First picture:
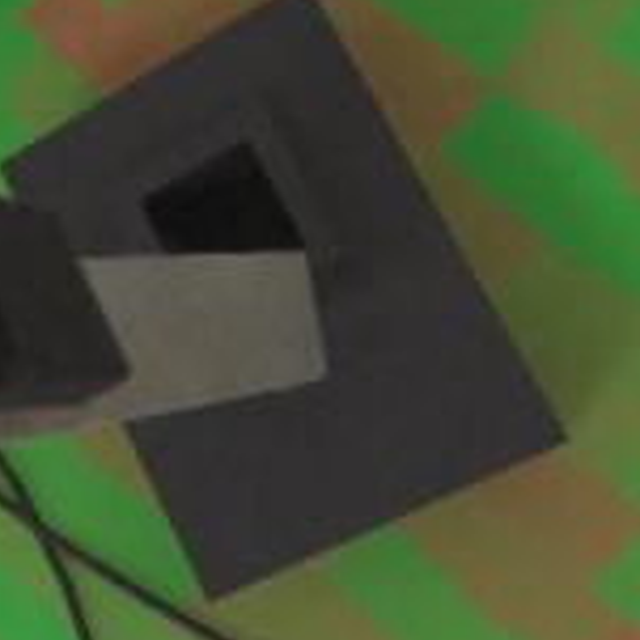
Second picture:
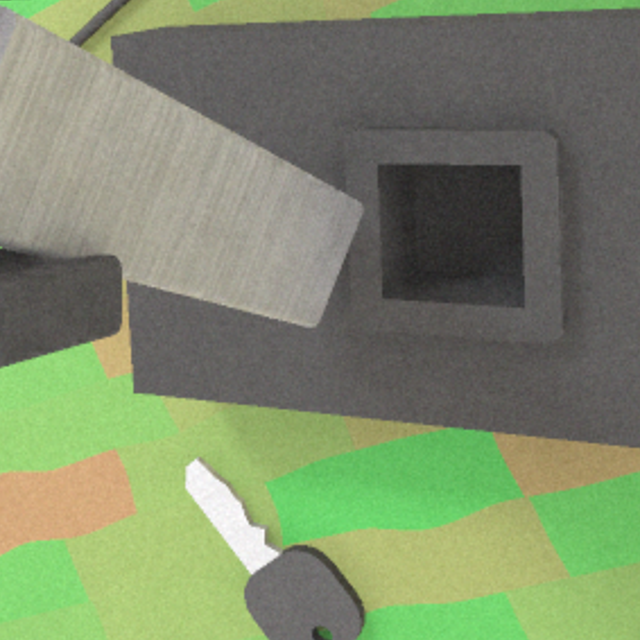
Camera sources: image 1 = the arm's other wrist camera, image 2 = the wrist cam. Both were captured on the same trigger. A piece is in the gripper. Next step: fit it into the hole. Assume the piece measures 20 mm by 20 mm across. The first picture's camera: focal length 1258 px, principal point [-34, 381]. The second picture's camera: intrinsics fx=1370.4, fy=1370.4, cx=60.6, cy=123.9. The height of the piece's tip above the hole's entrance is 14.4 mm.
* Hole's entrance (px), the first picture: [219, 222]
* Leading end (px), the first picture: [257, 325]
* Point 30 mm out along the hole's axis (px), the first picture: [179, 186]
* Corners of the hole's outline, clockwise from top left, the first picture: [137, 200], [247, 137], [305, 245], [191, 306]
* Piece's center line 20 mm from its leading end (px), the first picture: [192, 333]
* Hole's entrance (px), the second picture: [449, 234]
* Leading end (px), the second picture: [281, 243]
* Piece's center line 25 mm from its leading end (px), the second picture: [217, 217]
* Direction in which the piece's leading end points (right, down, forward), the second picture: [0.48, 0.21, 0.85]
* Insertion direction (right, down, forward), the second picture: [0.49, -0.14, 0.86]
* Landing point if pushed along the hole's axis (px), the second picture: [313, 223]
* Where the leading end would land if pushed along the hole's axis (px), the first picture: [272, 334]
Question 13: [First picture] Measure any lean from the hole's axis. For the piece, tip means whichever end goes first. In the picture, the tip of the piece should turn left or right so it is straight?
left
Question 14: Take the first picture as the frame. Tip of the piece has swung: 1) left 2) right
2
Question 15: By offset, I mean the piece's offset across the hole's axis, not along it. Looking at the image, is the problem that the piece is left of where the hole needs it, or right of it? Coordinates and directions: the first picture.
It's right of it.
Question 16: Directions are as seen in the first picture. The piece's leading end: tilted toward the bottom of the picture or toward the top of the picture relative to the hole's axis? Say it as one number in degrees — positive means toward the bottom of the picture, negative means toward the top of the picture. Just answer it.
-8
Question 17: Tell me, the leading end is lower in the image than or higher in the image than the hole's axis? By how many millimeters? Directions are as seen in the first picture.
19.7 mm lower
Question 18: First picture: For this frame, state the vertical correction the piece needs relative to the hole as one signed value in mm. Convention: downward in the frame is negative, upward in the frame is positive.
+19.7 mm
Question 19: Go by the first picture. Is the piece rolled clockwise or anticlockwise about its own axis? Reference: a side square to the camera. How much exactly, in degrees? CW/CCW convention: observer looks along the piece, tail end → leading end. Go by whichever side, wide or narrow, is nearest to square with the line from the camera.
4° anticlockwise
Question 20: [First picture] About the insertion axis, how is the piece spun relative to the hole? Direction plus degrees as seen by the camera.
CW 18°
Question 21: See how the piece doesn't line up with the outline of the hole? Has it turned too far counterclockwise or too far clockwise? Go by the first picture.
clockwise
